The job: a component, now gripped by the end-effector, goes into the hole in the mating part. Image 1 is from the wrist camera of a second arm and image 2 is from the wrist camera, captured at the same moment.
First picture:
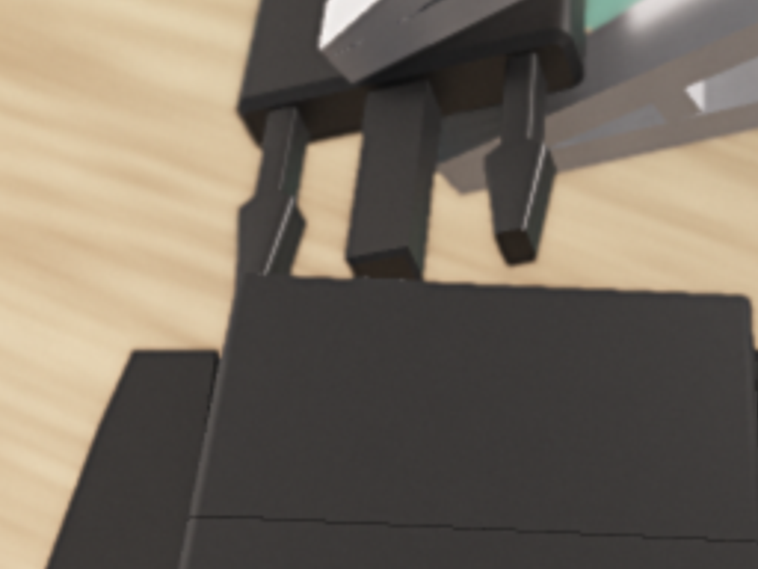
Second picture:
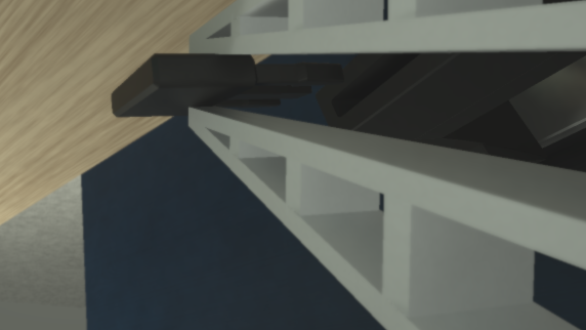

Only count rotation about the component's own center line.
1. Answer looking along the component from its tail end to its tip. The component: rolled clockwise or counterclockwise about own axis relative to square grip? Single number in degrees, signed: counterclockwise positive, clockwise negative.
+18
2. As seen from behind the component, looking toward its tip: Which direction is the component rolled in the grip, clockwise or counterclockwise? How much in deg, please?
Counterclockwise, 18°
